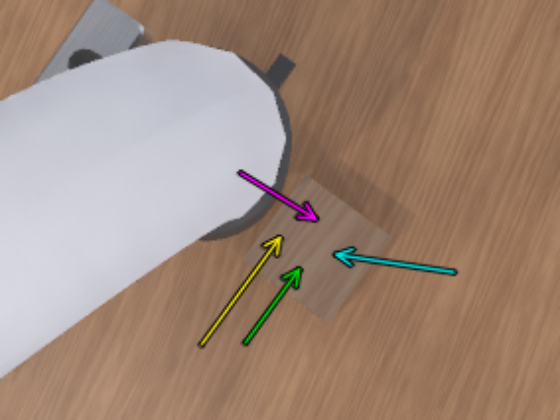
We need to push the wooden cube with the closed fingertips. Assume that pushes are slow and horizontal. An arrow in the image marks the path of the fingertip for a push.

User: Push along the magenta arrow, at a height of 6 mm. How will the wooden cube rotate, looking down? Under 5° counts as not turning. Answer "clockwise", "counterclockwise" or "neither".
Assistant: clockwise
